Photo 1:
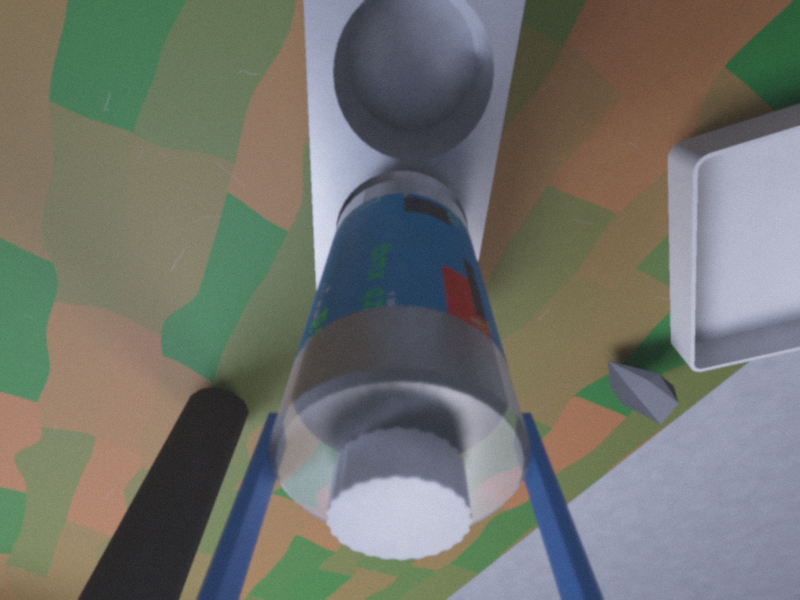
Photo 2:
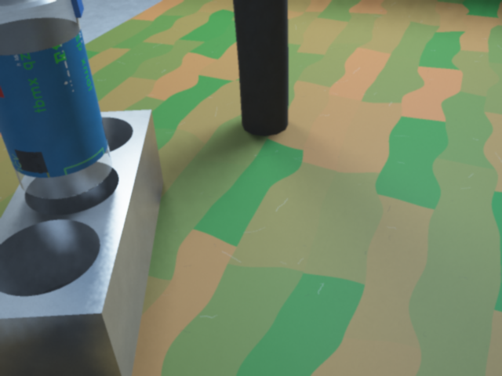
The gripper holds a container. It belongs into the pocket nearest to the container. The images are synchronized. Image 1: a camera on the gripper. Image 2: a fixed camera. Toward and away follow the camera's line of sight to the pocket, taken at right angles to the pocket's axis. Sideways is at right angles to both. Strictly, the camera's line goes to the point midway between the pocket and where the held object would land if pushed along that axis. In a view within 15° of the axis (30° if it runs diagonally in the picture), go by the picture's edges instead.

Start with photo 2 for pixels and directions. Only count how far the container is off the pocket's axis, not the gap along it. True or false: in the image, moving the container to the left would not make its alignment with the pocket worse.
False

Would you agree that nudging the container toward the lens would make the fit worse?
Yes
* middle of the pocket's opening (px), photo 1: (401, 236)
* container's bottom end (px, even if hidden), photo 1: (402, 243)
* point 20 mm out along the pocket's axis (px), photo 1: (401, 255)
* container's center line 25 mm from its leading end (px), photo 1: (401, 270)
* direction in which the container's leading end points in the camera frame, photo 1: [0.01, -0.55, 0.84]
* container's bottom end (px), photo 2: (67, 173)
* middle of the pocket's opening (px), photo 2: (72, 186)
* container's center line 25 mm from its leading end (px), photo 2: (58, 142)
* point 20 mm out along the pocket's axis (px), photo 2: (65, 162)
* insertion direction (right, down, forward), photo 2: [0.03, 0.80, 0.60]
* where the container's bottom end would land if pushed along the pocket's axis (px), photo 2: (71, 187)
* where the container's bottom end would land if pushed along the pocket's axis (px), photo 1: (402, 232)
